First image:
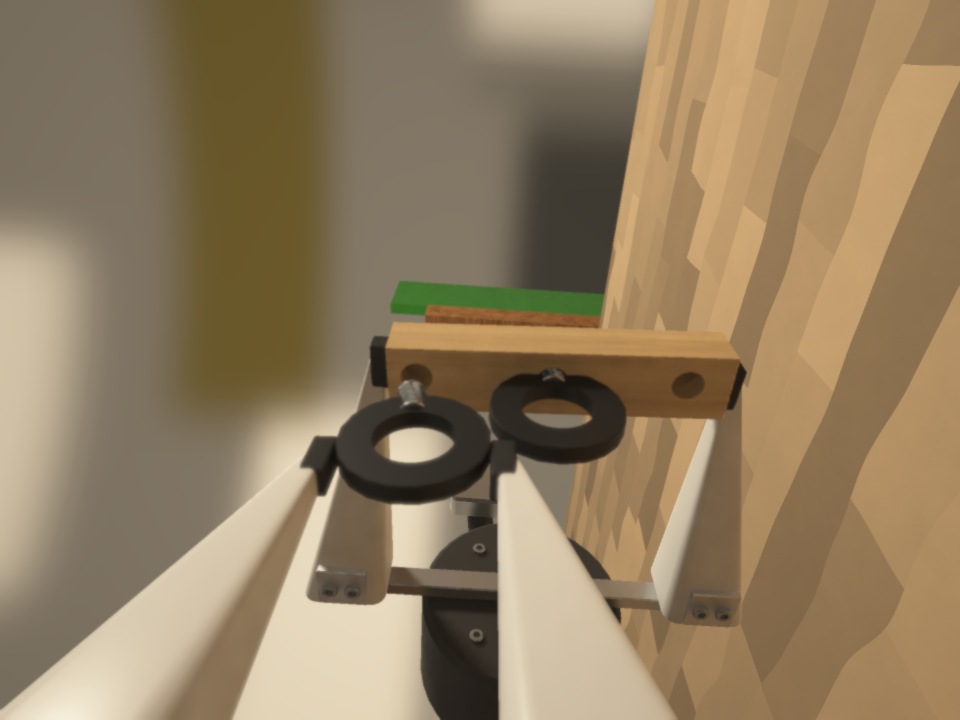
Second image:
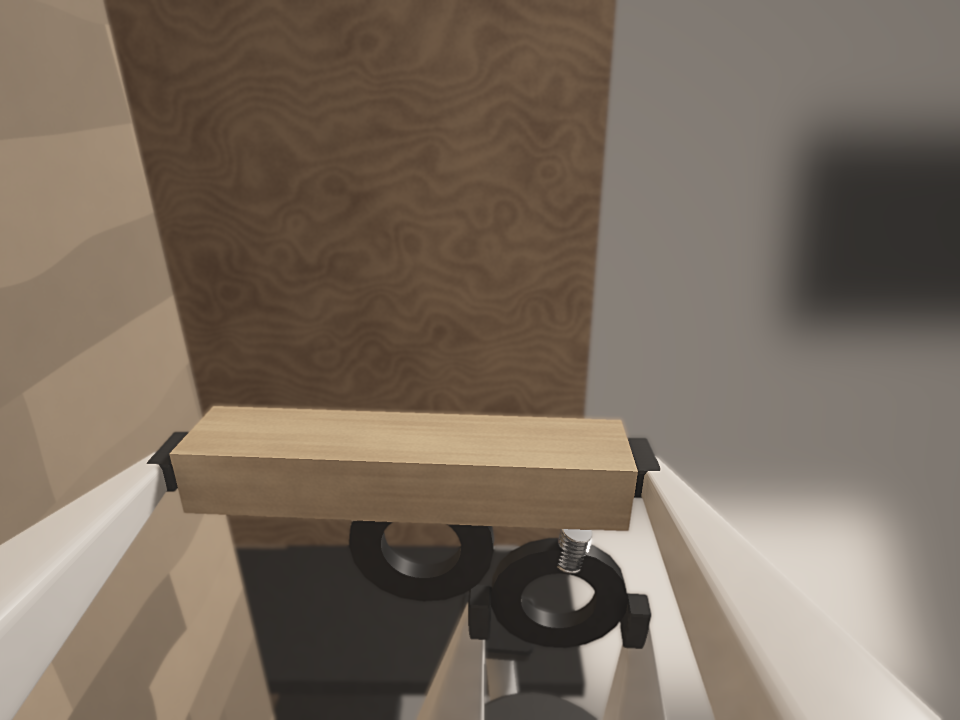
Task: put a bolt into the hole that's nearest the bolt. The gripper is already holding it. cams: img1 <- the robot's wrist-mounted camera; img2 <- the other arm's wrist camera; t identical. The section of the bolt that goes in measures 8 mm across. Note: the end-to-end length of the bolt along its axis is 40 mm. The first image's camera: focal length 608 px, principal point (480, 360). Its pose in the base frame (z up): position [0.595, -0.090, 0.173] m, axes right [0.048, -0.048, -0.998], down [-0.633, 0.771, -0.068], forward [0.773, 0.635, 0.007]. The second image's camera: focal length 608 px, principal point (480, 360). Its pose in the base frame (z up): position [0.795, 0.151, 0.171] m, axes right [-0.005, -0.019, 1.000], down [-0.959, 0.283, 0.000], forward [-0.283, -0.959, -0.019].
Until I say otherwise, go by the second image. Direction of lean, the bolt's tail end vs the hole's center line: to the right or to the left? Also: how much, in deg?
8.6 deg left
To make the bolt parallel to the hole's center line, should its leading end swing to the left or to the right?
left
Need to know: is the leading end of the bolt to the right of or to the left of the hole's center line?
left
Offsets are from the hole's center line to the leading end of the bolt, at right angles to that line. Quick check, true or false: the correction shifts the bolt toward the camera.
True
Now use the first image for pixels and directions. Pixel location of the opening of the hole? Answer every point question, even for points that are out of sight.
(416, 377)
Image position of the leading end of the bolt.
(411, 392)
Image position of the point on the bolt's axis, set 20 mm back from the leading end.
(414, 437)
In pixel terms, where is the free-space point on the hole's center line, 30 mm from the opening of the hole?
(402, 444)
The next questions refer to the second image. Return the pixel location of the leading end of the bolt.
(577, 530)
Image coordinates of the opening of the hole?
(583, 497)
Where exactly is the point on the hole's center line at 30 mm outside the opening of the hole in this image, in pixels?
(574, 593)
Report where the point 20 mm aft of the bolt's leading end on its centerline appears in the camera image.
(560, 588)
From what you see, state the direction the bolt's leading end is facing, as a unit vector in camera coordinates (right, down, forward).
[0.15, -0.88, -0.45]
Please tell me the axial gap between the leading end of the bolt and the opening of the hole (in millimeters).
12.4
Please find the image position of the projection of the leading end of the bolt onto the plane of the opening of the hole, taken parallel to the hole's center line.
(581, 489)
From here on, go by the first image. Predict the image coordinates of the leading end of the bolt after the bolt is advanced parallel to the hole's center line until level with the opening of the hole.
(417, 367)
